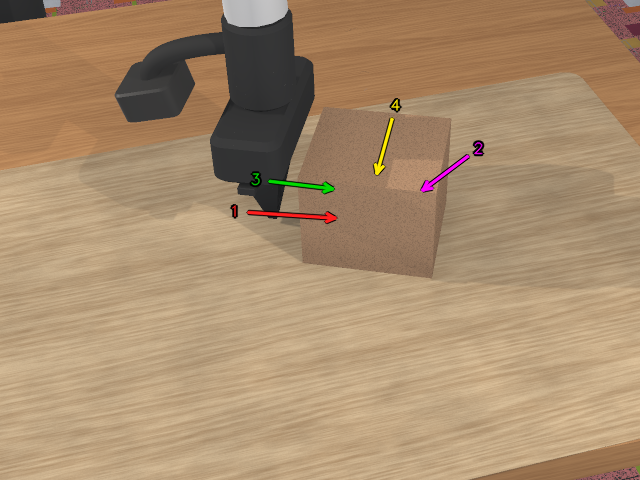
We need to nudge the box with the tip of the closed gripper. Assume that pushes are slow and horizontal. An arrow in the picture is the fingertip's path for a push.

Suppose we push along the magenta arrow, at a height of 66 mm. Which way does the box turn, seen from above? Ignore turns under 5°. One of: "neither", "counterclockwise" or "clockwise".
clockwise

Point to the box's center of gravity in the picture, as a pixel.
(376, 190)
